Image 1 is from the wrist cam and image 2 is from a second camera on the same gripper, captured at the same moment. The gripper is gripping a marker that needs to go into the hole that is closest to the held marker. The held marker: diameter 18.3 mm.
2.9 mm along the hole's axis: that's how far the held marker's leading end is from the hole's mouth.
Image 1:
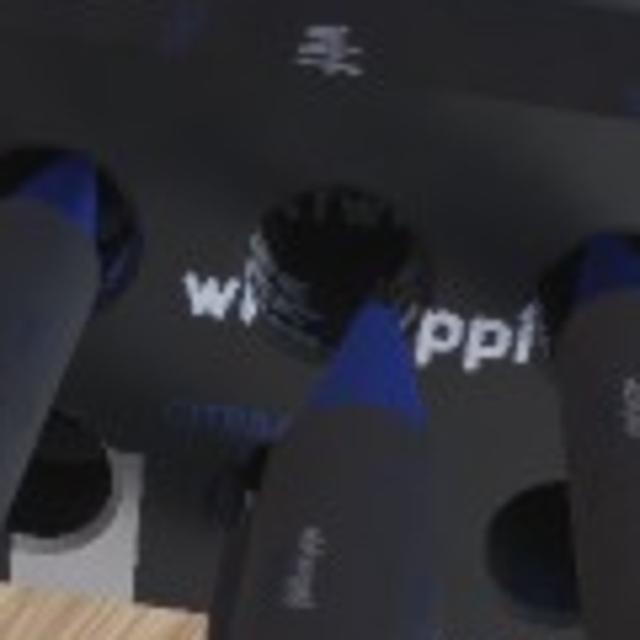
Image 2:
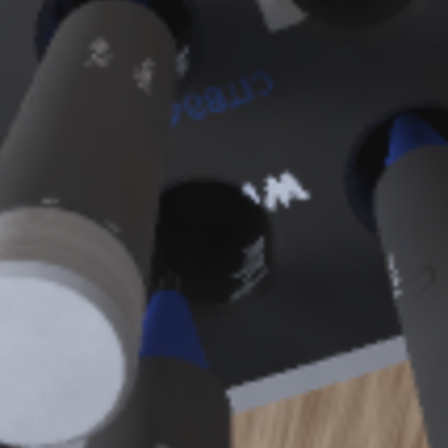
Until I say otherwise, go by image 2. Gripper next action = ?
Shift the marker 5.0 mm to the right and 3.9 mm toward the viewer. Then guide it straight in.
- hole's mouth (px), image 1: (332, 276)
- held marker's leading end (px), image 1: (383, 283)
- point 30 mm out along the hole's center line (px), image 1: (315, 398)
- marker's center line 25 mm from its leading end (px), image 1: (369, 388)
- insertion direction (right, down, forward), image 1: [0.01, -0.46, 0.89]
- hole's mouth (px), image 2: (204, 248)
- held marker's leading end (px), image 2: (171, 275)
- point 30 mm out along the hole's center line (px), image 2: (200, 340)
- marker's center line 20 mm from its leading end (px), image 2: (167, 334)
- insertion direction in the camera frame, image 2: [-0.01, -0.44, 0.90]
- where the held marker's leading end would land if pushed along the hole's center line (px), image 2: (172, 267)
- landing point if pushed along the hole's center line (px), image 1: (383, 272)
